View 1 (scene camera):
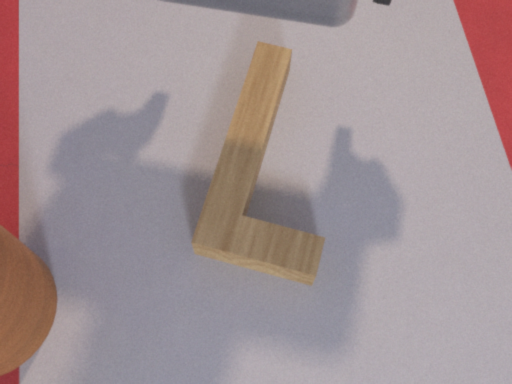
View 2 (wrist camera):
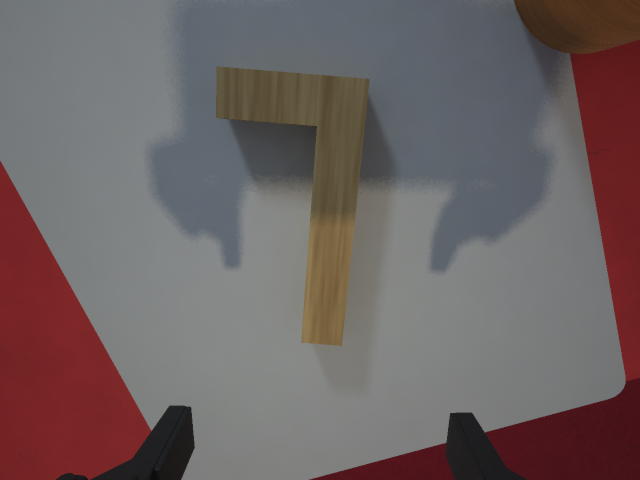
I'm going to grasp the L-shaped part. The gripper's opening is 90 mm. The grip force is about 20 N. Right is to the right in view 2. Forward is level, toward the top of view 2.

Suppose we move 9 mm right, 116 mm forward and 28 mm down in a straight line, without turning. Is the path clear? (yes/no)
yes
